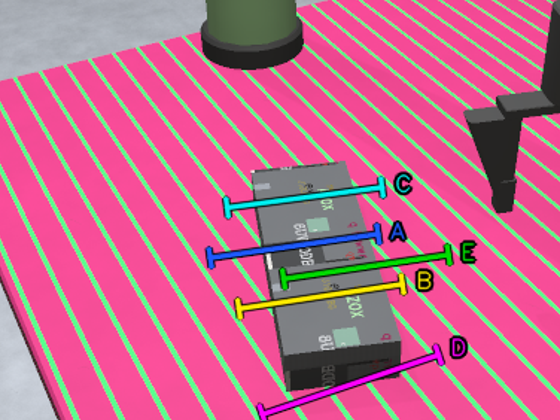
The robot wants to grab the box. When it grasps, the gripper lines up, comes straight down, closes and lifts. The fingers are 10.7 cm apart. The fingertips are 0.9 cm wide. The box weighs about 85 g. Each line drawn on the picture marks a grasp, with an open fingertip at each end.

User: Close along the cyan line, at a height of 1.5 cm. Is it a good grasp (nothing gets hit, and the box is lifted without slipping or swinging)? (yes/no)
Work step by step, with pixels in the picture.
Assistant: Open fingertips: (227, 207) and (382, 187)
Way in: clear.
The fingers overlap it by 1.4 cm from their tips.
Width at the pads: 6.4 cm
Once gripped, the pads press on it head-on.
Weight: about 85 g
Center of mass: (318, 264), 7.2 cm horizontally from the middle of where it's gripped
The pads can hold that.
Answer: yes
